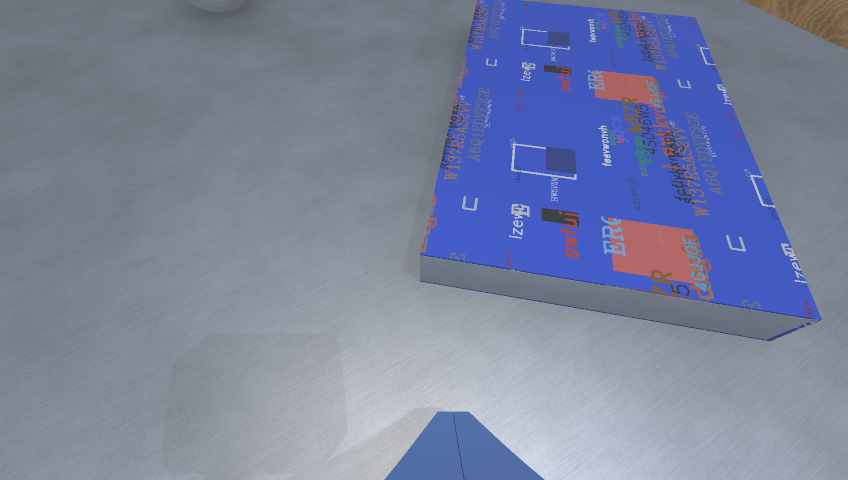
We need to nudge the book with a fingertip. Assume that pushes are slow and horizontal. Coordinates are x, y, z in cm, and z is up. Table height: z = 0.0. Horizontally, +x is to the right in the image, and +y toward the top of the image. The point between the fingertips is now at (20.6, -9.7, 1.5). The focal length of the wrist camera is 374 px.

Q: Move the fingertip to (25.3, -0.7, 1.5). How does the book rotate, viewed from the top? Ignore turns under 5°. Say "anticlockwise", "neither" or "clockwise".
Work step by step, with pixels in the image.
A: The push goes from (452, 427) to (549, 203).
In the image, it goes mostly up.
The center of mass is at (585, 122). Projected to the push's height, it's at (587, 117).
The push's line passes through the center of mass.
Pushing up, through the center of mass, slides it with almost no turn.
Answer: neither
